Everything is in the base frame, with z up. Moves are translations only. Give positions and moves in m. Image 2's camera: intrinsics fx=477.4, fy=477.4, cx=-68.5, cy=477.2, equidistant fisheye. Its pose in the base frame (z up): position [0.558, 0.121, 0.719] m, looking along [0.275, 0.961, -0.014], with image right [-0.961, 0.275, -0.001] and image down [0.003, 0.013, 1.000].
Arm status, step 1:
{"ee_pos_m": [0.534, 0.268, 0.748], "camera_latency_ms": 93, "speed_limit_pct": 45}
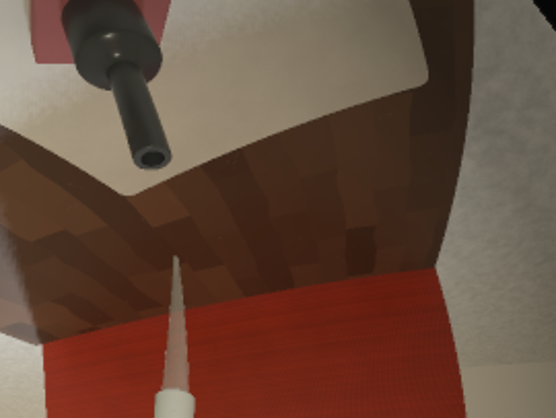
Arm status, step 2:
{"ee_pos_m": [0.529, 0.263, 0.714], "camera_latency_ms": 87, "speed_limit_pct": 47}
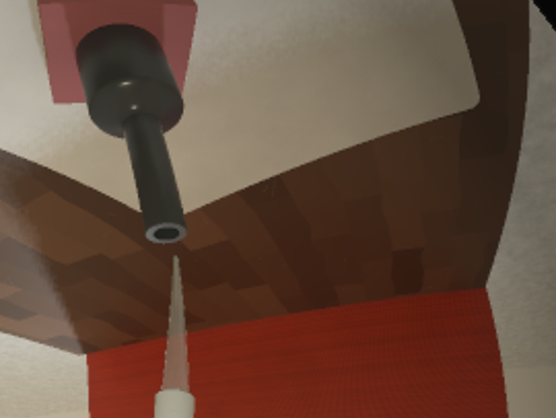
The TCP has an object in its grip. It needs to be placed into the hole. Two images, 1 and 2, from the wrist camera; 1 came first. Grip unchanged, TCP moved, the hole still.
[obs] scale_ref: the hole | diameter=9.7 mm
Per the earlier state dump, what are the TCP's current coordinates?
[0.529, 0.263, 0.714]
